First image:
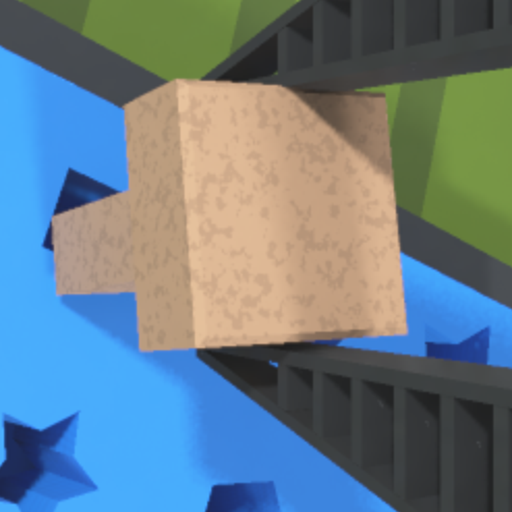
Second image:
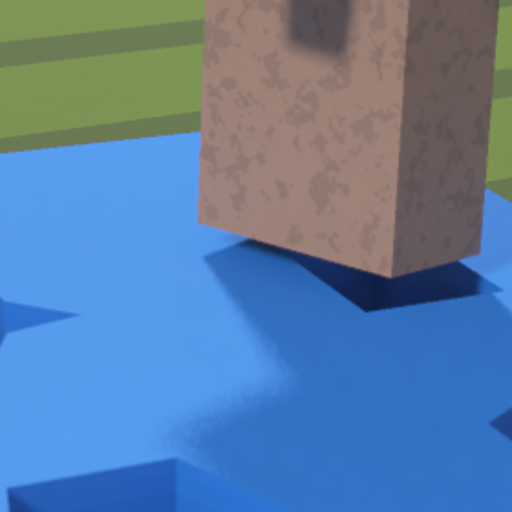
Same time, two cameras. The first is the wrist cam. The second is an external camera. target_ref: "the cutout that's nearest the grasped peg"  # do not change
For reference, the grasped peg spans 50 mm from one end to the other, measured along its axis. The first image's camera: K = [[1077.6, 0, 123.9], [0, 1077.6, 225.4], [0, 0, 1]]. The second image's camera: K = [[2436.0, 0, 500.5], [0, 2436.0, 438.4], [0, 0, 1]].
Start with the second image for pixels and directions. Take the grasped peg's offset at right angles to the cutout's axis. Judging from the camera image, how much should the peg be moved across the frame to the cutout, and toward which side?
3 mm toward the right
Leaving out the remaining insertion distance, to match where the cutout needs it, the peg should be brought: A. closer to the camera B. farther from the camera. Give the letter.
B
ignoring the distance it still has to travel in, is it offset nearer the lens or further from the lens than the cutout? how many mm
nearer the lens, 2 mm
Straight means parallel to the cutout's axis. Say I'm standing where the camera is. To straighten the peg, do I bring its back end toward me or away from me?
Toward
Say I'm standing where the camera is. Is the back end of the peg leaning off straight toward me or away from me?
Away
